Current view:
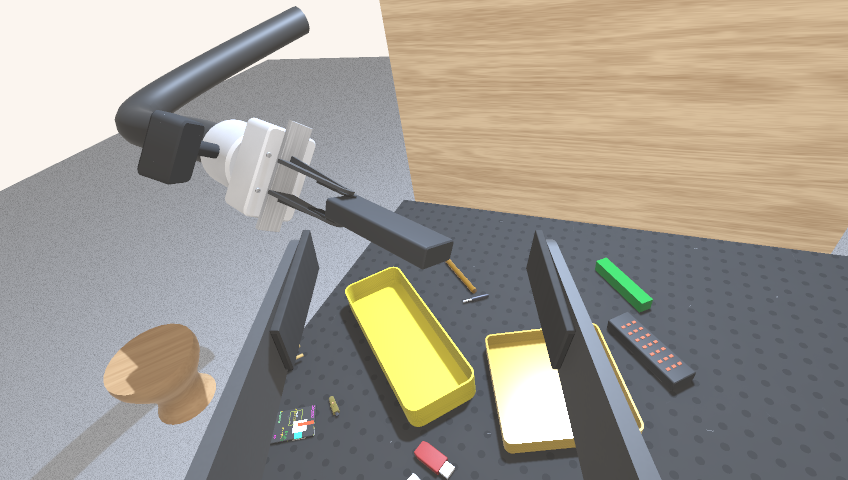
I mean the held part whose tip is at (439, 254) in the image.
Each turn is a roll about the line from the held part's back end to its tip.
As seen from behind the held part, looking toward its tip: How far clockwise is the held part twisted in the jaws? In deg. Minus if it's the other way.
16

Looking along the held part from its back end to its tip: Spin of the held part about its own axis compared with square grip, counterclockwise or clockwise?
clockwise
